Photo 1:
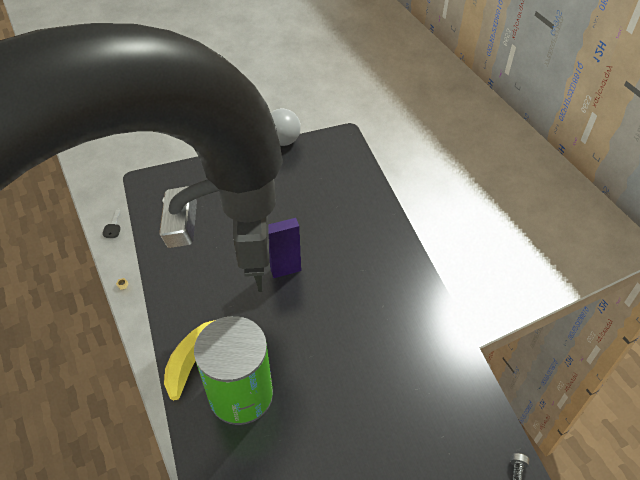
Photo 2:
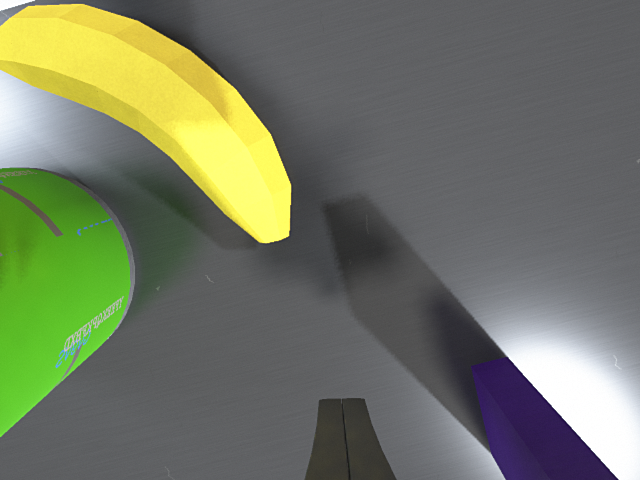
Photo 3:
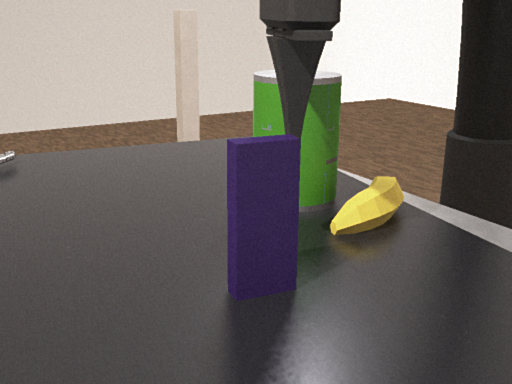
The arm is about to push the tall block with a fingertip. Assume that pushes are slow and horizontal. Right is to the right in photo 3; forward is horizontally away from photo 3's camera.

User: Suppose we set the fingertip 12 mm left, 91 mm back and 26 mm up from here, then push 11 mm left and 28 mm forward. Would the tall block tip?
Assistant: Yes
